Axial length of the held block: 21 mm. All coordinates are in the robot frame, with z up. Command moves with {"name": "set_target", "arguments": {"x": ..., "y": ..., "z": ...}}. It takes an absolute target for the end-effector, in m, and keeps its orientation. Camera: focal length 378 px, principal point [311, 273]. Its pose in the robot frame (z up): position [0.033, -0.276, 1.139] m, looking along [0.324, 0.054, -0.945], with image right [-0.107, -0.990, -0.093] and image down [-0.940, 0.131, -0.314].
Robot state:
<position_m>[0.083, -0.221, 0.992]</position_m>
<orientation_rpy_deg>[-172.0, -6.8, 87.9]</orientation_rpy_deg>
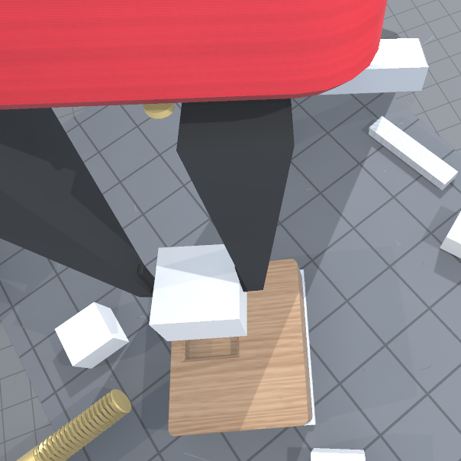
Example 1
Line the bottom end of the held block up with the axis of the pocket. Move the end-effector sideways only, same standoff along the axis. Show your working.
Now at [0.083, -0.221, 0.992]
Move by [0.006, 0.030, 0.000]
x: 0.083 + 0.006 = 0.089
y: -0.221 + 0.030 = -0.191
z: 0.992 + 0.000 = 0.992
So: {"name": "set_target", "arguments": {"x": 0.089, "y": -0.191, "z": 0.992}}
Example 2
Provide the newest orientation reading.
[-172.0, -6.8, 87.9]
